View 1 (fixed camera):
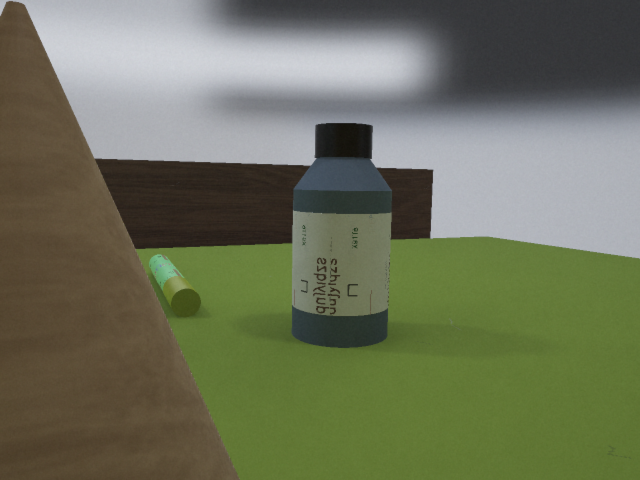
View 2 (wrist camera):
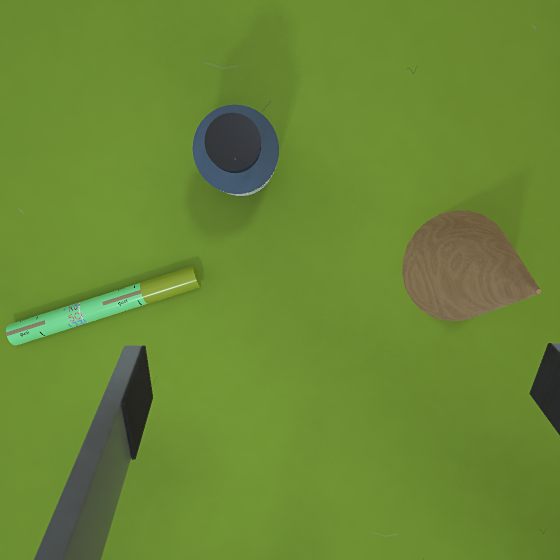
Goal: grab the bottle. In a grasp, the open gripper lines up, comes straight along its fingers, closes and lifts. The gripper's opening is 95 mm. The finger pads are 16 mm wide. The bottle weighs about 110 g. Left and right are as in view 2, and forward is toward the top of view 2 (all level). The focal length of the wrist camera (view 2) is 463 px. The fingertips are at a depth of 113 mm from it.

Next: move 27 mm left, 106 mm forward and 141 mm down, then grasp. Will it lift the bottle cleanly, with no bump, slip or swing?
No

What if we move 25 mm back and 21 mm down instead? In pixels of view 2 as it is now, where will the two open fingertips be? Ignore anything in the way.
[170, 428] and [489, 424]

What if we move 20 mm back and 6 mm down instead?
[158, 438] and [517, 433]

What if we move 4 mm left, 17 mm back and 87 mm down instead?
[190, 337] and [409, 336]

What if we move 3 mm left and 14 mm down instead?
[152, 353] and [498, 351]

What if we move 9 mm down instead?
[157, 360] and [518, 357]

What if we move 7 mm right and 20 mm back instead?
[183, 448] and [559, 443]
